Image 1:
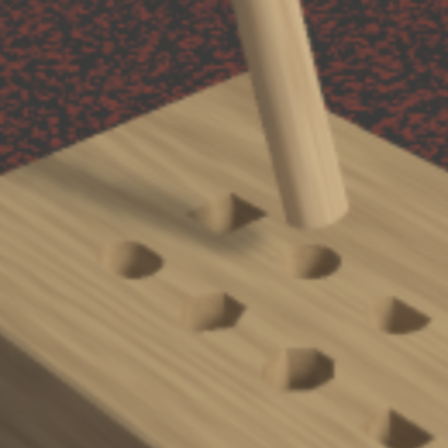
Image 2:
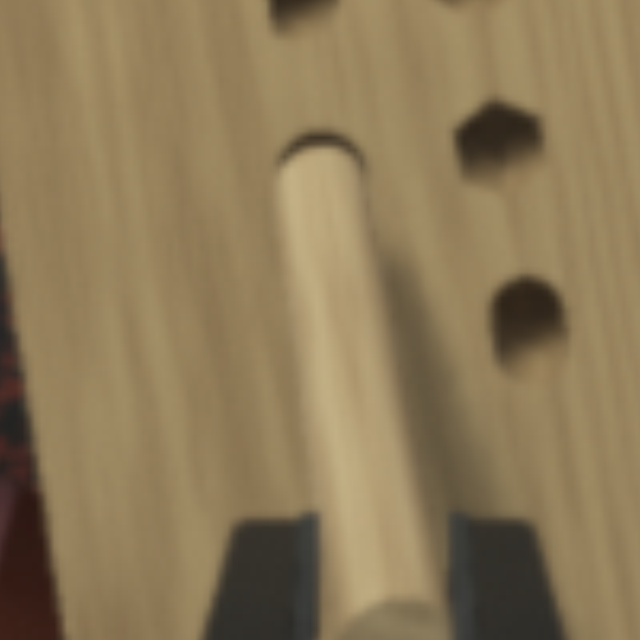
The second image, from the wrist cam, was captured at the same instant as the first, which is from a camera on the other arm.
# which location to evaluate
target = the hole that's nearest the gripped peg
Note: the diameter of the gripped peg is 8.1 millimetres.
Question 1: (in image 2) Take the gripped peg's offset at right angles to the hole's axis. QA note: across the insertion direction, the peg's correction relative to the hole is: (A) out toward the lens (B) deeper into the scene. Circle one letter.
B

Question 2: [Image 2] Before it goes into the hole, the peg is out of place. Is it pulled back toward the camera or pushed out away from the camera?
Pulled back

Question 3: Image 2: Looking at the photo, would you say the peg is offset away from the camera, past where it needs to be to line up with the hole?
No

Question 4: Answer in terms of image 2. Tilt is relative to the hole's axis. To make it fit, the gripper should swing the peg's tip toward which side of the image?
Right

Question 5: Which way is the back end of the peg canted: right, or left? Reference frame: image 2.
It's canted right.

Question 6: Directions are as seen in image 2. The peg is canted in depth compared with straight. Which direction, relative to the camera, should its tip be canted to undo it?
Away from the camera
